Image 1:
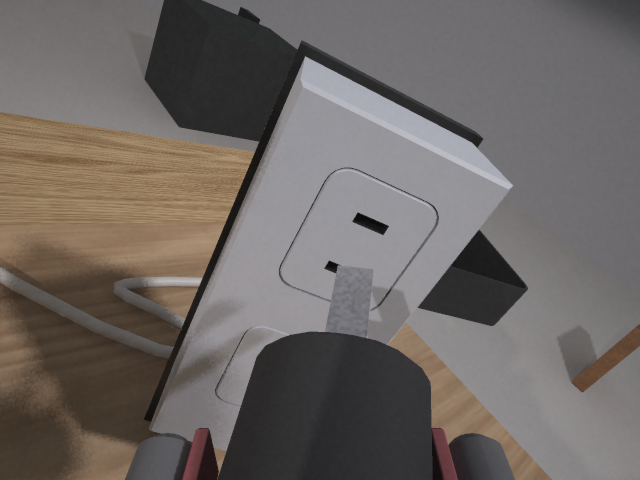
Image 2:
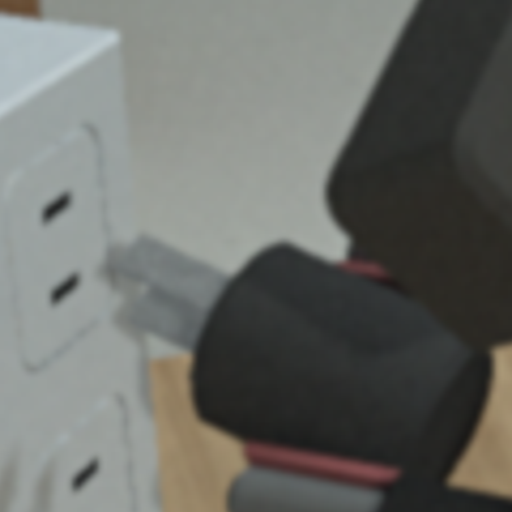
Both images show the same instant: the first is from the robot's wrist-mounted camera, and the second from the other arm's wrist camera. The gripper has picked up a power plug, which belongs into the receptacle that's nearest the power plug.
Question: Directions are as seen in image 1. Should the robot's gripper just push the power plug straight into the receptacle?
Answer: Not yet. Swing the power plug's tail end 11 degrees right and 10 degrees closer to the camera, pivoting on its tip. Turn it 26 degrees clockwise, as seen from its tail end. Move the power plug 1 mm right and 2 mm closer to the camera. Then slide it straight in.

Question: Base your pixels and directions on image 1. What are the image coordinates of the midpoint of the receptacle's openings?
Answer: (355, 248)

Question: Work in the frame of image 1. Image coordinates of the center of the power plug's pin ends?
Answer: (354, 291)

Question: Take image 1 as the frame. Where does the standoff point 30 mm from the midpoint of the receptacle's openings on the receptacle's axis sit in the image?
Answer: (370, 358)

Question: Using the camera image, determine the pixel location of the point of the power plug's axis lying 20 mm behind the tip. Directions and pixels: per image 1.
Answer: (339, 391)

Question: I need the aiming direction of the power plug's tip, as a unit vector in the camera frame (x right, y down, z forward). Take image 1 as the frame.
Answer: [0.17, -0.67, 0.72]

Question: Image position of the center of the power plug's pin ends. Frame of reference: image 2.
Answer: (132, 277)

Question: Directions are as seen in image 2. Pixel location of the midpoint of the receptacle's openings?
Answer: (60, 248)

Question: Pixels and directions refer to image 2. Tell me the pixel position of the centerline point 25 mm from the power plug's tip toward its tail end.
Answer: (284, 350)

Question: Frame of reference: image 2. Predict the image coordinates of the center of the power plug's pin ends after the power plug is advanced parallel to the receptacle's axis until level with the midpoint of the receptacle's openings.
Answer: (63, 265)

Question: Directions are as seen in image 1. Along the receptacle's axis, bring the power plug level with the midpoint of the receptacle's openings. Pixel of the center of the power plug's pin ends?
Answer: (350, 258)
